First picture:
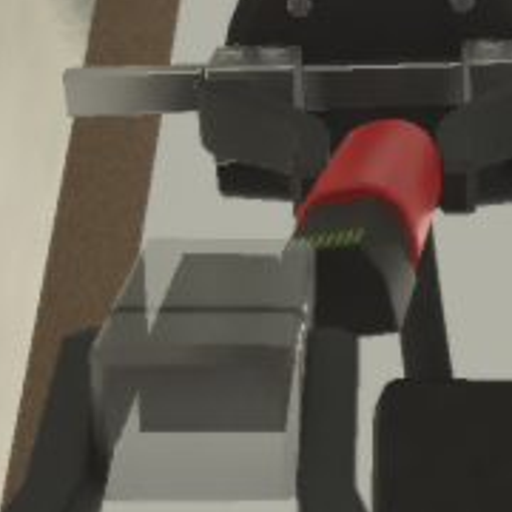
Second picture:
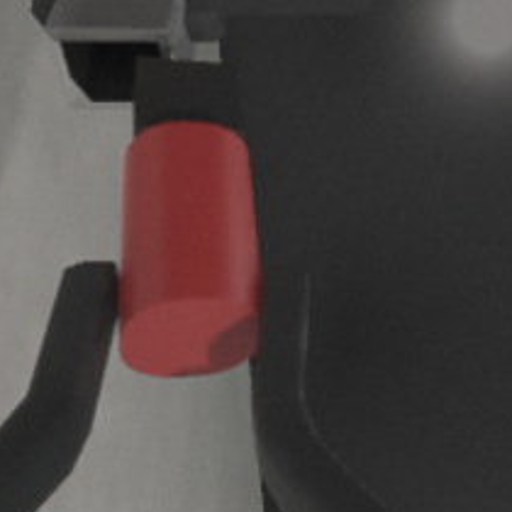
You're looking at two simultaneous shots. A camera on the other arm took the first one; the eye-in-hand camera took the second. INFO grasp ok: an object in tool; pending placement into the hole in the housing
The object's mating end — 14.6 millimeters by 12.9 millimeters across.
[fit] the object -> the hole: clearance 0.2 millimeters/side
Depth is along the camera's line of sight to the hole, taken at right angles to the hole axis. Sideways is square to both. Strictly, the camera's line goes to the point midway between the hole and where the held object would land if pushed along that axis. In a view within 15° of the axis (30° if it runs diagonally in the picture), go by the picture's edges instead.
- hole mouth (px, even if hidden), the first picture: (231, 305)
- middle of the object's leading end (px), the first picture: (332, 295)
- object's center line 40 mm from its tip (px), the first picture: (386, 178)
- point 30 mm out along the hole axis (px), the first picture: (259, 204)
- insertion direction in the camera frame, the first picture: [0.08, 0.31, -0.95]
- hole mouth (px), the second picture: (116, 72)
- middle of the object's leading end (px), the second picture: (183, 90)
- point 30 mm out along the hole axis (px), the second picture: (71, 222)
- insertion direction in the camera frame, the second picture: [-0.04, -0.70, 0.72]
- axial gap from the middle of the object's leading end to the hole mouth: 5.6 mm
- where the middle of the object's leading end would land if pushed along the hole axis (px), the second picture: (188, 65)
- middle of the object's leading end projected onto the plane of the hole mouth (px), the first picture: (330, 317)

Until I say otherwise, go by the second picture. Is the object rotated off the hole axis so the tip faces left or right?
left

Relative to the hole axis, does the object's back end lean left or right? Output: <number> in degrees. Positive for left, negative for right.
-9

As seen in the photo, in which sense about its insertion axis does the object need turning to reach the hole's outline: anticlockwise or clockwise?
anticlockwise

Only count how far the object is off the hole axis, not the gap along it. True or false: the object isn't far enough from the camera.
True
